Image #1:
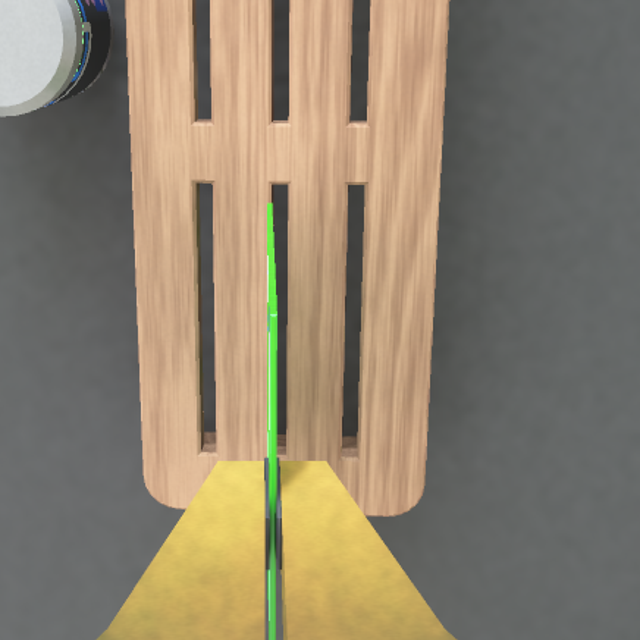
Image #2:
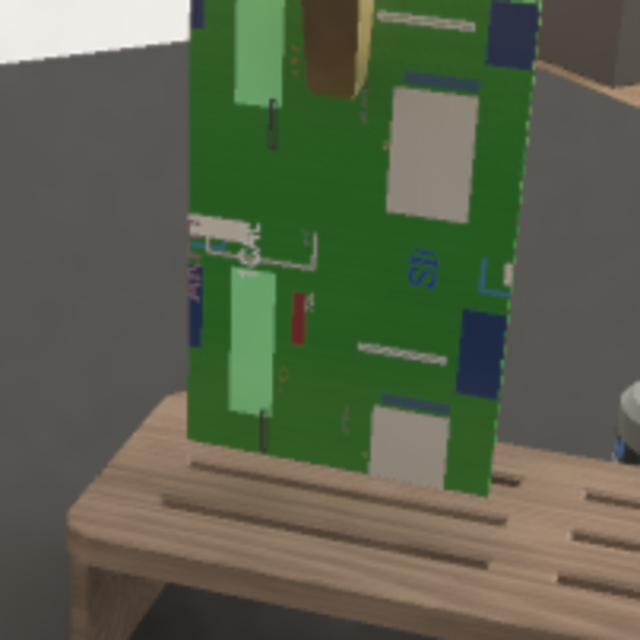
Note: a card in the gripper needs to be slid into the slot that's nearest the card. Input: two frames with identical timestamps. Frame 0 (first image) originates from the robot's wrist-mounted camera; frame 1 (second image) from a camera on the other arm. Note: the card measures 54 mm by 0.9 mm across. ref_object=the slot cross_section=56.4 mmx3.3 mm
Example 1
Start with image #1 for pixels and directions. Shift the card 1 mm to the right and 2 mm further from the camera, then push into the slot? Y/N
No. That move goes the wrong way. Swing the card's back end 5 degrees to the left, pivoting on its tip. Shift the card 1 mm to the right and 2 mm nearer to the camera. Then push it straight in.

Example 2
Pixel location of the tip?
(269, 339)

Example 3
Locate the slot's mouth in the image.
(279, 325)

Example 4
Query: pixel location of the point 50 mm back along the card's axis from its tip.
(271, 423)

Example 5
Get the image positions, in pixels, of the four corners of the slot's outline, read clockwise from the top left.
(271, 184), (288, 184), (286, 456), (270, 455)

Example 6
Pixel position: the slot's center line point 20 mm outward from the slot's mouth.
(270, 354)

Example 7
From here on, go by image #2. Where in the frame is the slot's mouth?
(341, 490)

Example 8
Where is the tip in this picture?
(335, 467)

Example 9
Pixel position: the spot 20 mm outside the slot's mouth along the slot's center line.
(349, 385)

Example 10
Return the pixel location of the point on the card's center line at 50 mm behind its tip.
(349, 203)

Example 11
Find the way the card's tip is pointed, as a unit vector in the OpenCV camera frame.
[-0.01, 0.85, 0.53]

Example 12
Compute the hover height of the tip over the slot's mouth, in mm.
3 mm

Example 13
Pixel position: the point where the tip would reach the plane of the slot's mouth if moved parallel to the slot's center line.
(333, 484)

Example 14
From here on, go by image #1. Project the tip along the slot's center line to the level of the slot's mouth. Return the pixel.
(270, 334)
